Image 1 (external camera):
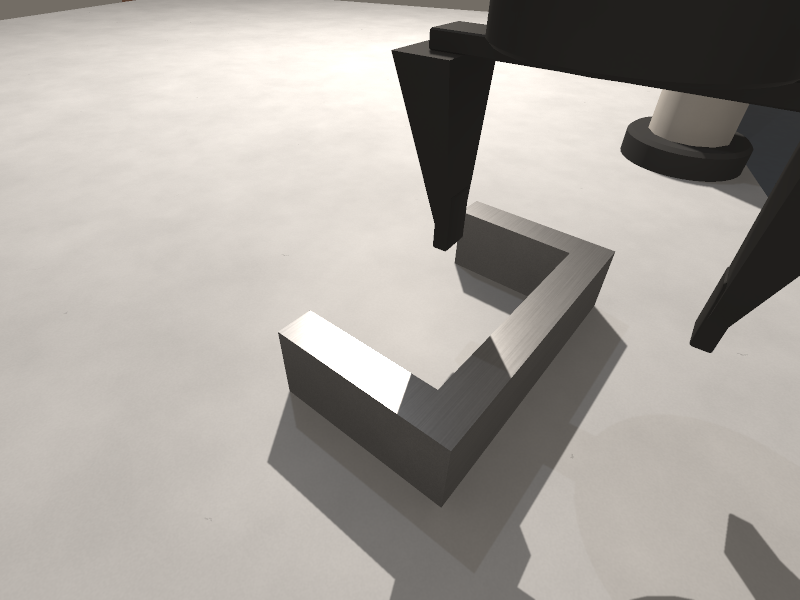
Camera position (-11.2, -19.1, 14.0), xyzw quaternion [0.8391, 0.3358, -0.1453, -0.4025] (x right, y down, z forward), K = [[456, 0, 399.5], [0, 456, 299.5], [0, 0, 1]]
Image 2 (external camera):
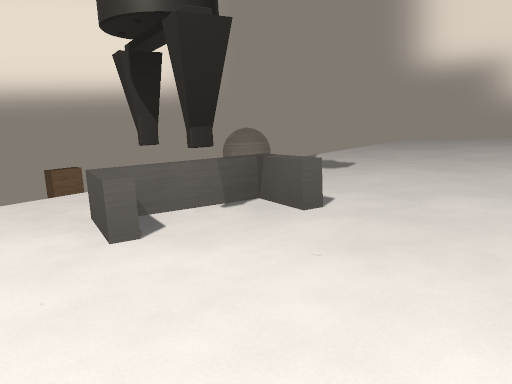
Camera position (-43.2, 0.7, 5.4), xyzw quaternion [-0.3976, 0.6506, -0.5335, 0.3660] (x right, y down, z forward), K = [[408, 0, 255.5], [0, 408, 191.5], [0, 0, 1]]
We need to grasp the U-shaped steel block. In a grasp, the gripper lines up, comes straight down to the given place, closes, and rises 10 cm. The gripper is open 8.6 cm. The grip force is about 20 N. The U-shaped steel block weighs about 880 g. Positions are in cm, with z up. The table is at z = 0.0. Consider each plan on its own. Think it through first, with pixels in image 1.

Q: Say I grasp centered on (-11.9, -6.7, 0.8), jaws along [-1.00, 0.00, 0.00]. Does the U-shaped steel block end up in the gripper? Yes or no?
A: Open fingertips: (512, 359) and (760, 508)
Their height above the table: 0.8 cm
Way in: a finger hits the U-shaped steel block at (505, 320).
Answer: No

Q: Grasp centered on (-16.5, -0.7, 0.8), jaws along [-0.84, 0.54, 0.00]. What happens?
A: Open fingertips: (532, 242) and (630, 353)
Their height above the table: 0.8 cm
Way in: clear.
The fingers overlap it by 2.3 cm from their tips.
They meet a corner or a slope.
That's too steep for friction to hold.
Answer: It slips out as the fingers close.
